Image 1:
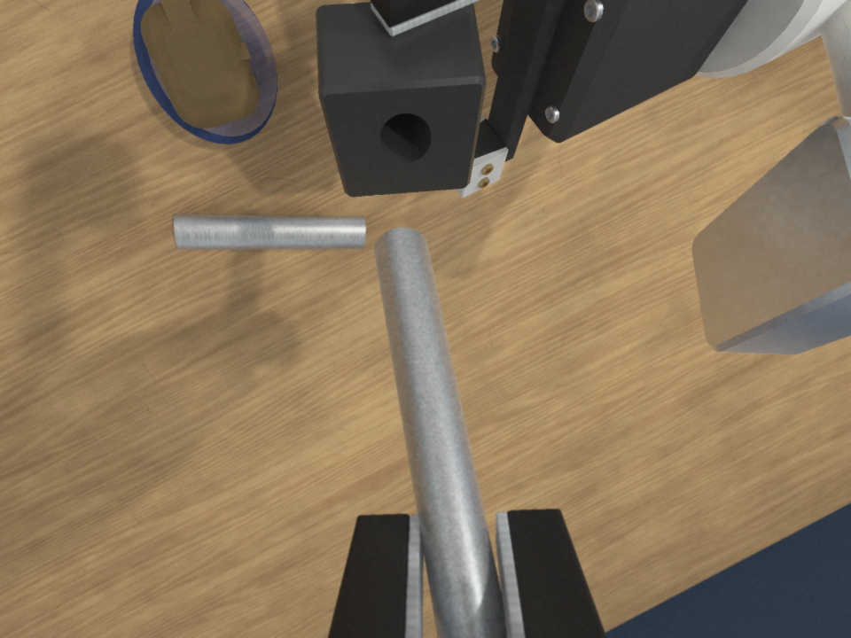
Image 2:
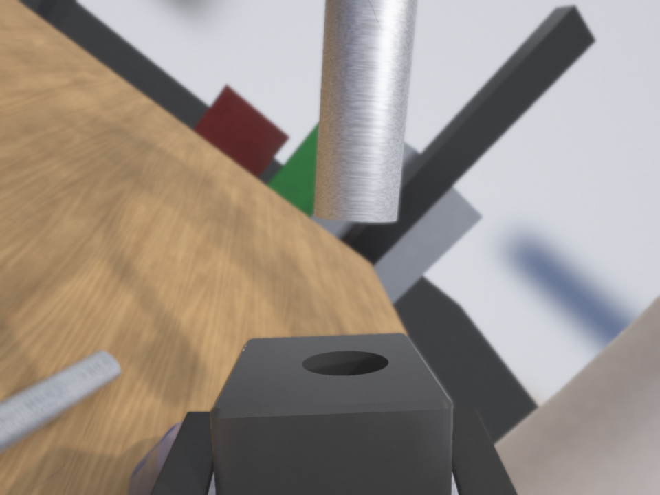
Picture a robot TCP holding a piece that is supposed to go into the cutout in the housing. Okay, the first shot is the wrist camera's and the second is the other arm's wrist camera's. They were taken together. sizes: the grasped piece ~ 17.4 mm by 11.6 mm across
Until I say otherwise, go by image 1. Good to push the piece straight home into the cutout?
Not yet. Tilt the piece's rear end 5 degrees to the left and 5 degrees away from the viewer, pivoting on its tip. Twist it 4 degrees clockwise, as seen from its rear end. Move the piece 3 mm to the right and 3 mm away from the viewer. Then push it straight in.
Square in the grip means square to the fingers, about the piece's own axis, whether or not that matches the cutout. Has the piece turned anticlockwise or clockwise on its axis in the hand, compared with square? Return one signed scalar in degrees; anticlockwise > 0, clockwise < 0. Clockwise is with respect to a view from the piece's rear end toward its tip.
1
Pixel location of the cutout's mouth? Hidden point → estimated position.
[405, 140]
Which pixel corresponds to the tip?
[401, 249]
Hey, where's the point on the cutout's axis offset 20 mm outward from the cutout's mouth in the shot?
[412, 213]
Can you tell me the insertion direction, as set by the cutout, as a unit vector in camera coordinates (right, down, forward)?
[-0.09, -0.95, 0.30]
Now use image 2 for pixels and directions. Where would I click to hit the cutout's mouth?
[345, 362]
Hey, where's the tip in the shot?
[355, 217]
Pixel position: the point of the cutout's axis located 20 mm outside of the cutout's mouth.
[343, 269]
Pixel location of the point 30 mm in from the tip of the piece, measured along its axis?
[366, 63]
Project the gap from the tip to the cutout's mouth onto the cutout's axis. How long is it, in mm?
30 mm
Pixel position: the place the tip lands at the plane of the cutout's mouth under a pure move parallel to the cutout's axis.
[358, 355]
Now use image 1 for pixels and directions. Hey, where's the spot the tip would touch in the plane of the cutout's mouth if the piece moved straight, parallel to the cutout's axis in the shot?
[391, 132]
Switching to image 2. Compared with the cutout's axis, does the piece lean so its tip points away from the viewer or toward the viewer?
away
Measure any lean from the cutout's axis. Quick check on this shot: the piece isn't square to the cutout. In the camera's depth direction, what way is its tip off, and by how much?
Away from the camera, 5°
